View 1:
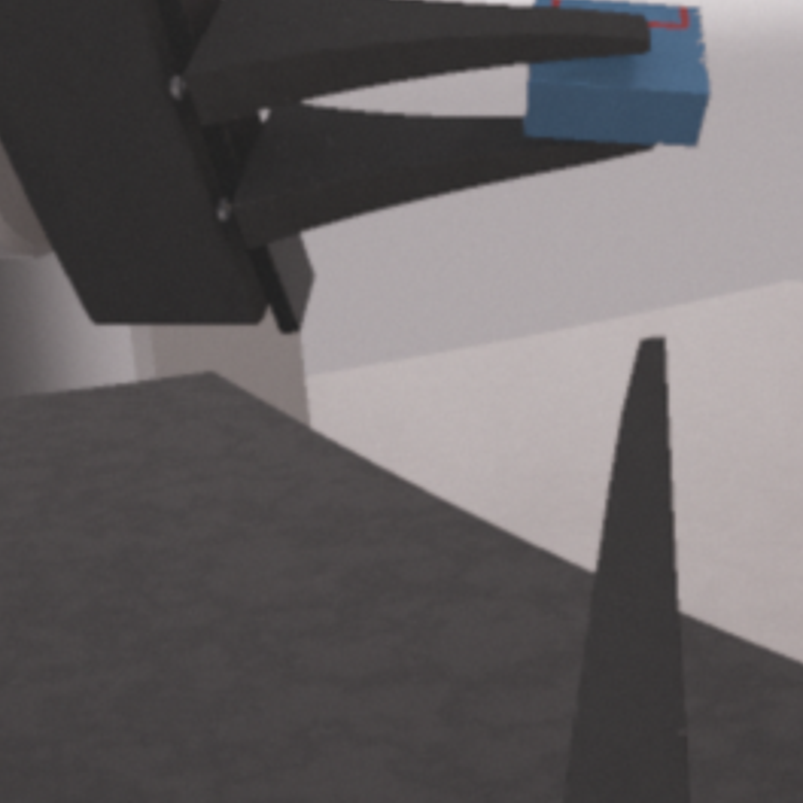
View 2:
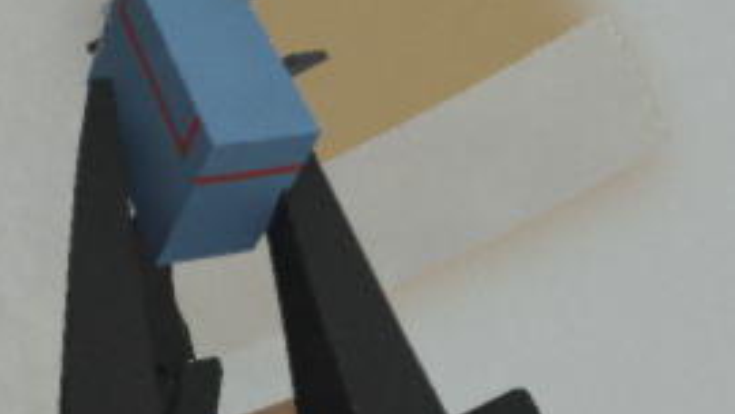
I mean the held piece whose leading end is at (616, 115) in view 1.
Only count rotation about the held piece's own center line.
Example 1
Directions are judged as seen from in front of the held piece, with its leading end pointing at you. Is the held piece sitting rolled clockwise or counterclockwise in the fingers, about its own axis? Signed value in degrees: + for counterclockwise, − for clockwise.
-12
